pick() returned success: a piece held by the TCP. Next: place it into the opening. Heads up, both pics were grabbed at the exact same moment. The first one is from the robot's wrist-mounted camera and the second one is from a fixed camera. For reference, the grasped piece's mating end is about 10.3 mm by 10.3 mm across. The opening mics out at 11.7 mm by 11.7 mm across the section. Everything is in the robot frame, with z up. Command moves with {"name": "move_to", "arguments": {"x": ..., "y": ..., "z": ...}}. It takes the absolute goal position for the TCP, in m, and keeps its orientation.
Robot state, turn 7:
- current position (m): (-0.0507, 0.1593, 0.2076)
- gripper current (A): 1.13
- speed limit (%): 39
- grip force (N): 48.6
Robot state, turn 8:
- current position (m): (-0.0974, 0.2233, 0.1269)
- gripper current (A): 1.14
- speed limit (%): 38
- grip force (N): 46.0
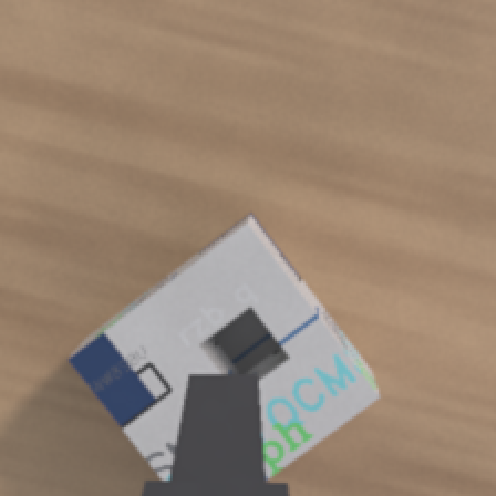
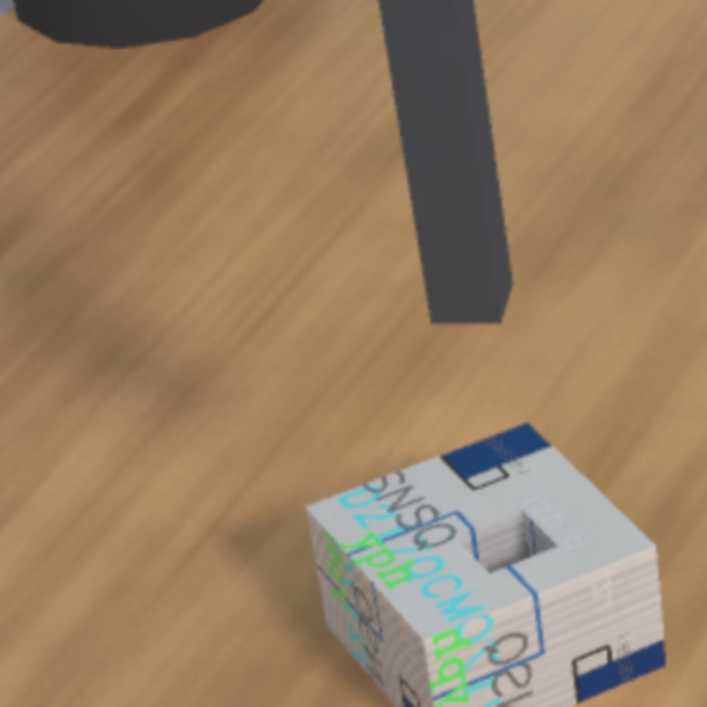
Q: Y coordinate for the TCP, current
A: 0.2233 m

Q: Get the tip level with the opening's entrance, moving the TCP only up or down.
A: {"name": "move_to", "arguments": {"x": -0.0974, "y": 0.2233, "z": 0.0855}}
